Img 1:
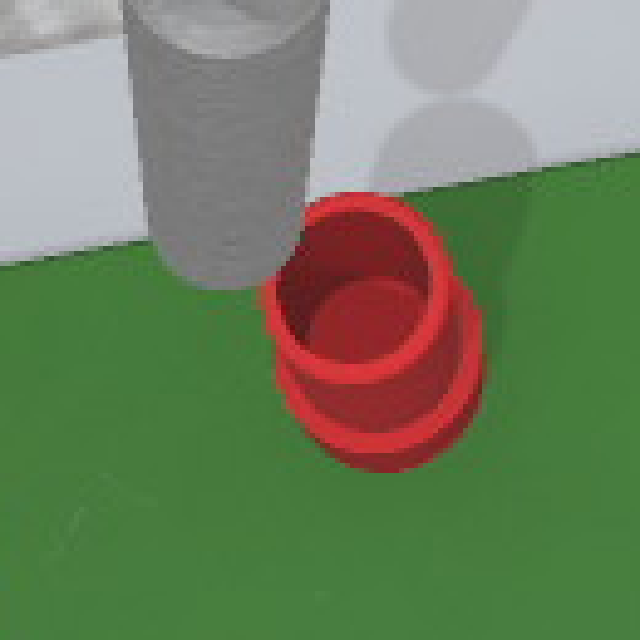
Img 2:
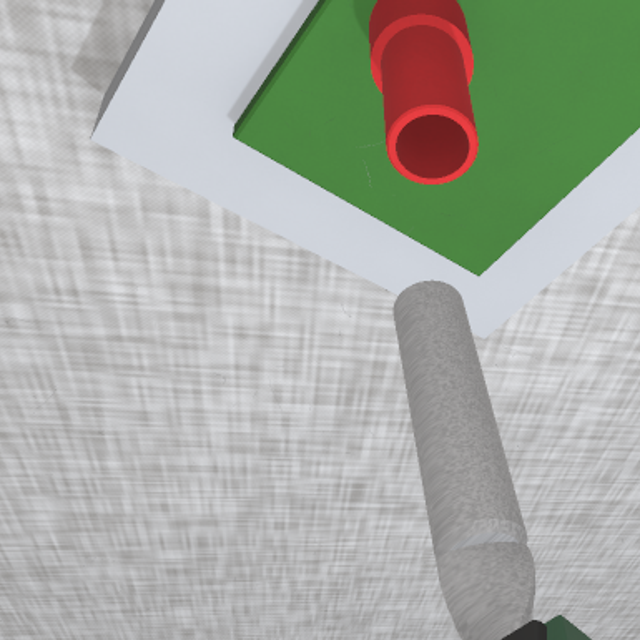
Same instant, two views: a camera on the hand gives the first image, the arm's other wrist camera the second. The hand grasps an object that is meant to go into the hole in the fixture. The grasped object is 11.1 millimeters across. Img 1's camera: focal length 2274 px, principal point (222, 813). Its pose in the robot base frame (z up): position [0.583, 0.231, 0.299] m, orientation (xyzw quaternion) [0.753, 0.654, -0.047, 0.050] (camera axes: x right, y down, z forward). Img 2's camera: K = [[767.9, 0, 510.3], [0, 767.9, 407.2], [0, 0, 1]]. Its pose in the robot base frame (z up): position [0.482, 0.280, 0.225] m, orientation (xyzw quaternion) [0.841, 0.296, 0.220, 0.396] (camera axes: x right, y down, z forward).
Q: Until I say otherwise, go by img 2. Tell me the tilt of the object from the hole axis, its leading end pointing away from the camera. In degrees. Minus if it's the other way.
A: 7
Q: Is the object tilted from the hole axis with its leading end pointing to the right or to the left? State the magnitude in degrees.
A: left, 4°
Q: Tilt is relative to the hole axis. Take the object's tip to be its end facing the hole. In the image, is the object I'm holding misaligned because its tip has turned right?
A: No
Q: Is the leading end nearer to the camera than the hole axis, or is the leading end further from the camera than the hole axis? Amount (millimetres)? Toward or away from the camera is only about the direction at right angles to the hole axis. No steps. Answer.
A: further, 5.6 mm
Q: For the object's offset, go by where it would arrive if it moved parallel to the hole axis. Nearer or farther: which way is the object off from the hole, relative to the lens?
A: Farther
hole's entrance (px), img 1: (353, 286)
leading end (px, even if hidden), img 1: (224, 217)
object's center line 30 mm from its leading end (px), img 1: (225, 64)
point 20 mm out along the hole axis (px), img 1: (332, 229)
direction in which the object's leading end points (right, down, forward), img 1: [0.00, 0.03, 1.00]
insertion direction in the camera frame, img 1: [0.14, -0.01, 0.99]
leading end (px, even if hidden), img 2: (427, 305)
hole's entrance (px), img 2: (432, 147)
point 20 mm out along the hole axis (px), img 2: (442, 221)
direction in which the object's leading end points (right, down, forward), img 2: [-0.21, -0.71, 0.67]
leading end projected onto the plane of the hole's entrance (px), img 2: (415, 176)
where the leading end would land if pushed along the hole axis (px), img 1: (277, 312)
